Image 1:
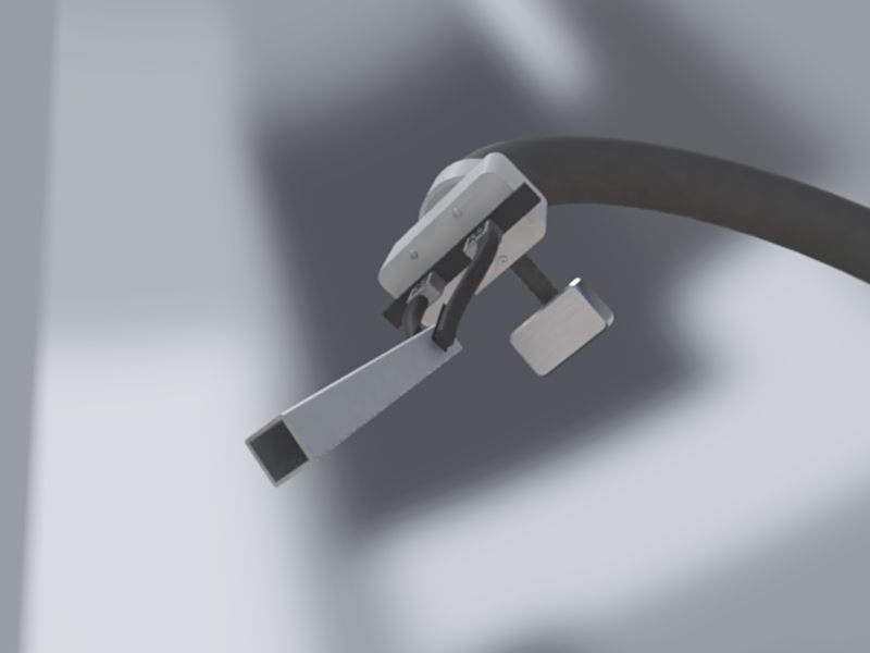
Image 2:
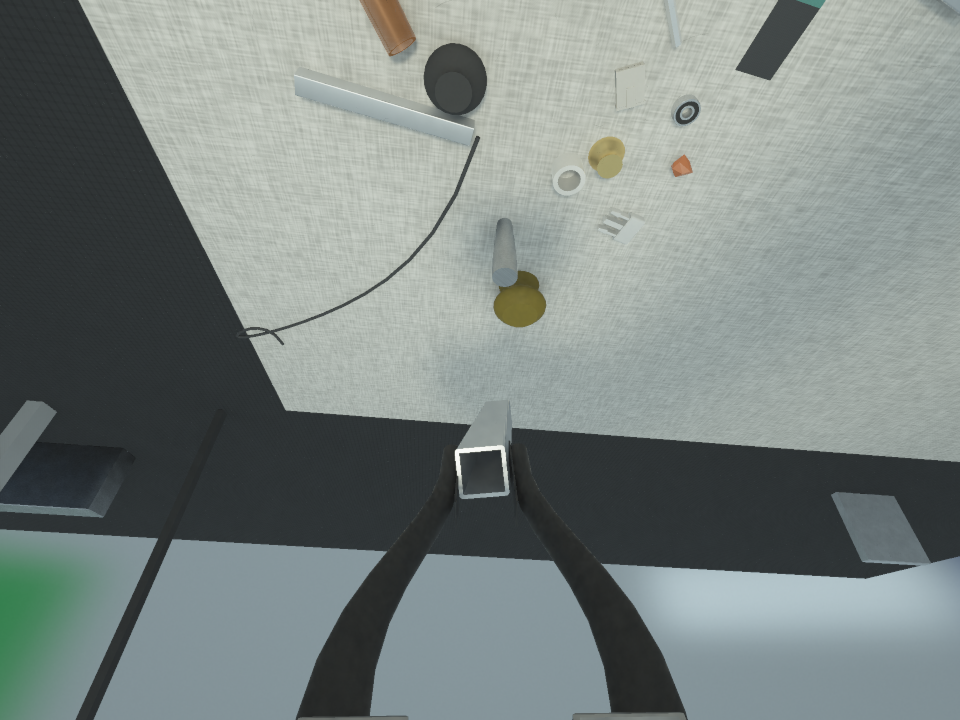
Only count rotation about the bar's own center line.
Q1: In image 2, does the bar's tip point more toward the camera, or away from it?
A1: away
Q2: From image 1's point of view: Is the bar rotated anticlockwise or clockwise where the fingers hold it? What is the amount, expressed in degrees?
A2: 4.9° clockwise
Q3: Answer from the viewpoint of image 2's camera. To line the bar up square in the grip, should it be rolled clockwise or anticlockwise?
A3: clockwise
